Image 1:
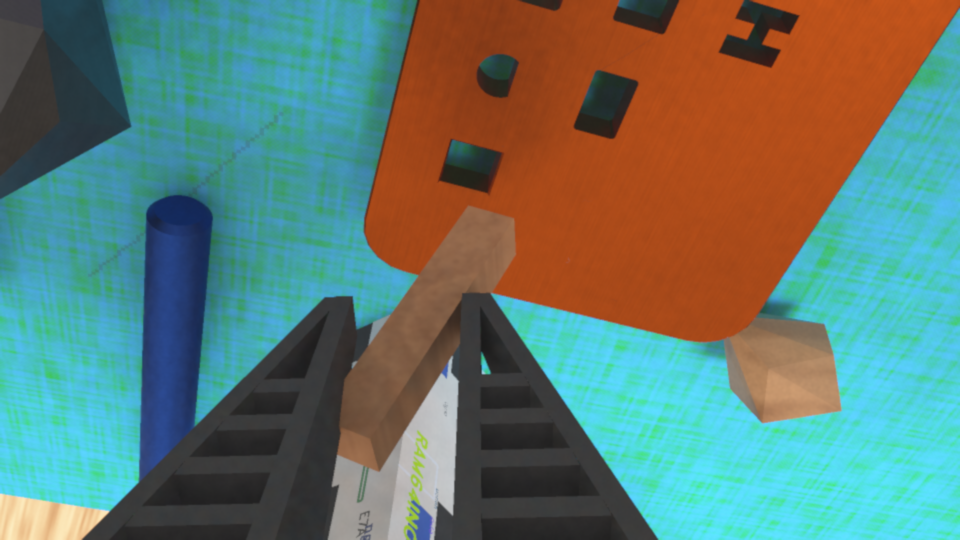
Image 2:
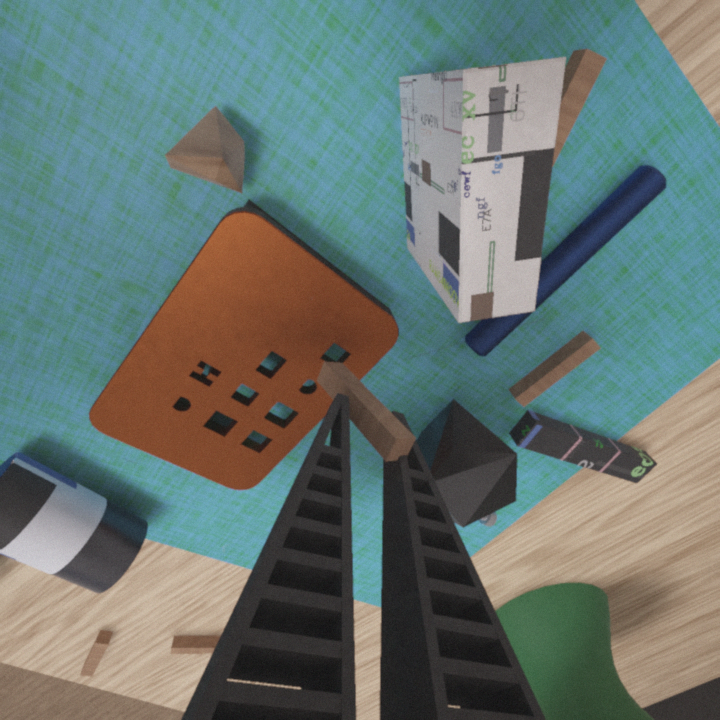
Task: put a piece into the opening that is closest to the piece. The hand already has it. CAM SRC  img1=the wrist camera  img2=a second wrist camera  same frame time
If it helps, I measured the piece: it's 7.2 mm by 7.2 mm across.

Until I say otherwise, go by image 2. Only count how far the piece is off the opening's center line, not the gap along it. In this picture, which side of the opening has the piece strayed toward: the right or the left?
It has strayed toward the left.
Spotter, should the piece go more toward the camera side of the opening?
No
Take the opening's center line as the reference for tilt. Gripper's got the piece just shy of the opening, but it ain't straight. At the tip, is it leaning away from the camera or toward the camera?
Toward
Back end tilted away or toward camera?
away
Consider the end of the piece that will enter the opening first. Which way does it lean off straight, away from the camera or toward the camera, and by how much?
Toward the camera, 4.8°
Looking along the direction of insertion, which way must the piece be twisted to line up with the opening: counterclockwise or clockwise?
clockwise
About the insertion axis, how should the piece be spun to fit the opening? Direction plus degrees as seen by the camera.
CW 17.5°
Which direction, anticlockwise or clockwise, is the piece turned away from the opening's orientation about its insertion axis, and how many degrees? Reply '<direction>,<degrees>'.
anticlockwise,17.5
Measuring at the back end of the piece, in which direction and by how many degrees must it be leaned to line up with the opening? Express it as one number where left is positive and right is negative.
+24.1°
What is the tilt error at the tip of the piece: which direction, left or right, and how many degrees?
Left, 24.1°
